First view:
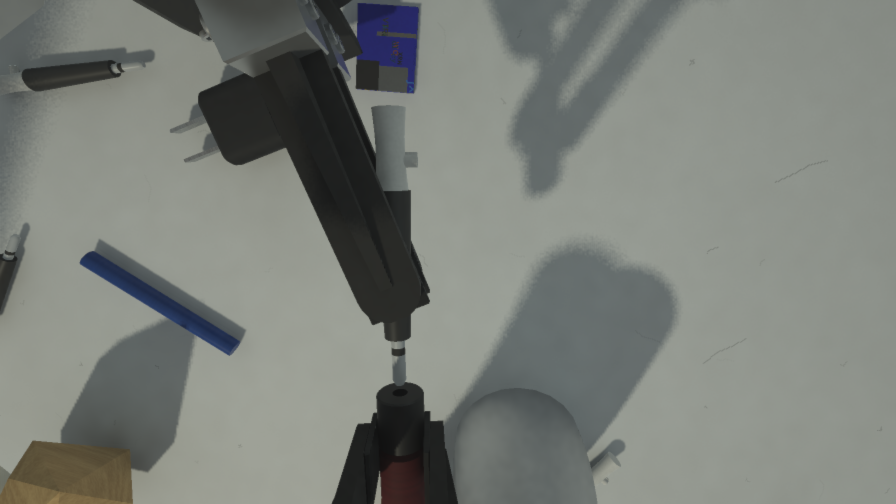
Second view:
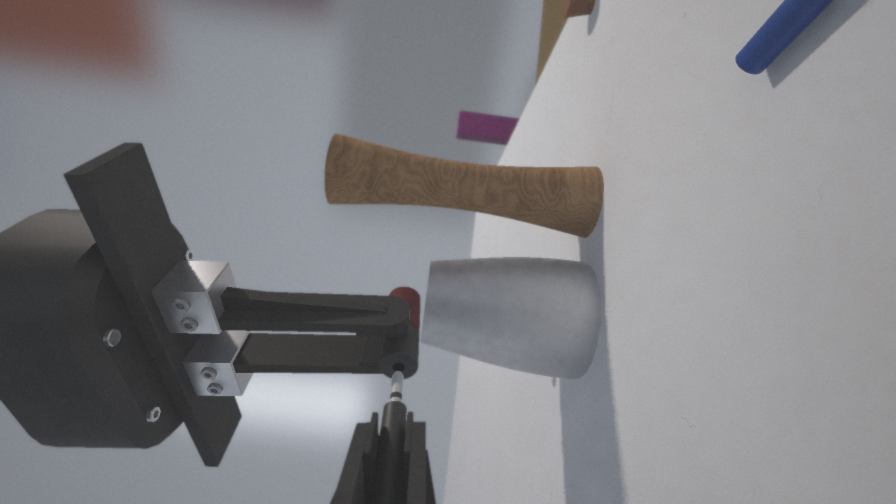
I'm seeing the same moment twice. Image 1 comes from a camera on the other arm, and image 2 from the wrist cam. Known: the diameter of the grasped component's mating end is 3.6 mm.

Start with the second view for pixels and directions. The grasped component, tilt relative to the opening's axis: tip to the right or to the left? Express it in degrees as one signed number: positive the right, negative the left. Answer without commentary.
0
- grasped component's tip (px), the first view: (399, 383)
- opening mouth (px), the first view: (400, 392)
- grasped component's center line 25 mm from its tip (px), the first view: (396, 292)
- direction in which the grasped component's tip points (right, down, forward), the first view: [0.02, 0.98, 0.18]
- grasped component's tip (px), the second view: (398, 373)
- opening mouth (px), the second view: (398, 367)
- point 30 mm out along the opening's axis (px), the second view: (391, 455)
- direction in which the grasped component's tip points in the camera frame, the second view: [-0.03, -0.54, 0.84]
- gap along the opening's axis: 2.4 mm
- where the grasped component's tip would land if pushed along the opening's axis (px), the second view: (398, 367)
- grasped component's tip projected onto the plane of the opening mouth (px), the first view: (400, 392)
